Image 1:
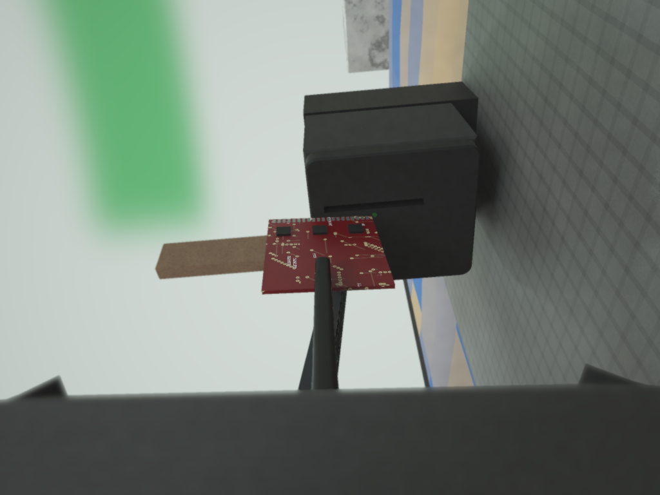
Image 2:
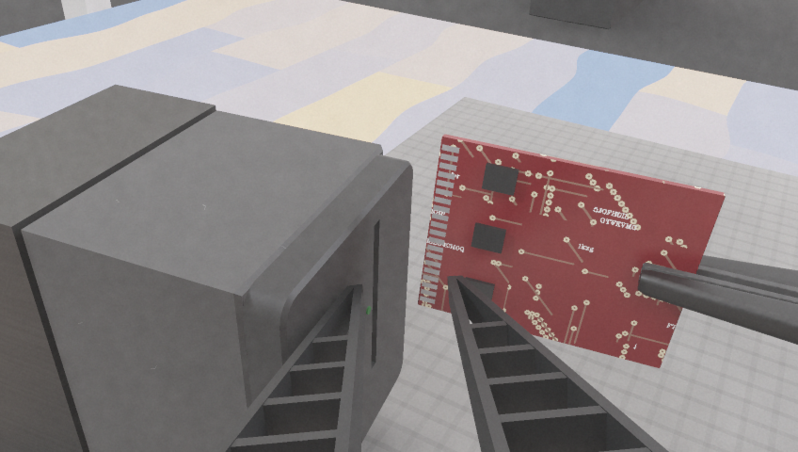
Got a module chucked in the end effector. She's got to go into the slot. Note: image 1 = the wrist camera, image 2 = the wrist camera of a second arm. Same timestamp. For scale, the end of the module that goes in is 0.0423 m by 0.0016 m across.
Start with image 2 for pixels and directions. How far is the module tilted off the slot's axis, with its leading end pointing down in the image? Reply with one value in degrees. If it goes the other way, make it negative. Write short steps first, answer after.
Leading end at (429, 224)
30 mm back along its center line: (566, 257)
If it were straight, that would be at (566, 257)
The difference has a component of 1.2 px up in the image
At about 4.78 px/mm, that's 1.2 / 4.78 = 0.3 mm
Its tail end leans asin(0.3 / 30) = 1° that way, so its leading end points down in the image
=> +1
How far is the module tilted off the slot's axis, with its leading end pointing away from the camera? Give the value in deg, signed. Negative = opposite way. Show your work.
If it were straight, the module would be seen about 75° from end-on
It's seen about 81° from end-on
Its tail end leans 81 - 75 = 6° away from the camera, so its leading end points towards the camera
=> -6
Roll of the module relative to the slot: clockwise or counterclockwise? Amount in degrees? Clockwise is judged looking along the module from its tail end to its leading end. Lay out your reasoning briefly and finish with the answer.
Across its leading end, its midline runs from (418, 301) to (442, 136)
Matched to the slot, that would run from (420, 298) to (440, 138)
So it's rolled about 4° clockwise
=> 4° clockwise
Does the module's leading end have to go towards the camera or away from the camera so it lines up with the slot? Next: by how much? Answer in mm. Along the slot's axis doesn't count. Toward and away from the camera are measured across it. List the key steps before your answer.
Image 2: leading end at (429, 224), slot at (375, 299)
Image 1: leading end at (320, 219), slot at (374, 205)
Let g be the gap along the axis, d the offset away from image 2's camera, and s the offset downward in image 2
s ≈ -19.8 mm
In image 2 it looks 7.0 mm out along the axis: 0.95 g + 0.3 d + 0.02 s = 7.0
In image 1 it looks 0.7 mm out along the axis: 0.47 g - 0.62 d + 0.64 s = 0.7
Solving: g = 11.8 mm, d = -12.6 mm
=> 12.6 mm away
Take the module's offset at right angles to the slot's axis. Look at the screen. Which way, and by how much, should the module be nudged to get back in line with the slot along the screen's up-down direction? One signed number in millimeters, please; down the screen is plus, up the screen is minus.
+19.8 mm
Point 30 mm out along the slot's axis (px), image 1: (382, 241)
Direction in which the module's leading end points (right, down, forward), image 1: [-0.07, -0.45, 0.89]
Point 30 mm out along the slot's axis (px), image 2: (495, 333)
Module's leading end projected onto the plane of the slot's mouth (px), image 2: (380, 212)
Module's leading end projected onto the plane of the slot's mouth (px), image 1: (320, 206)
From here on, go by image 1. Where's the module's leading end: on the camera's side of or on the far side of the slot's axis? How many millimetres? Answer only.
2.8 mm to the camera's side
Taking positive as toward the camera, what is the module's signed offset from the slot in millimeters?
+2.8 mm
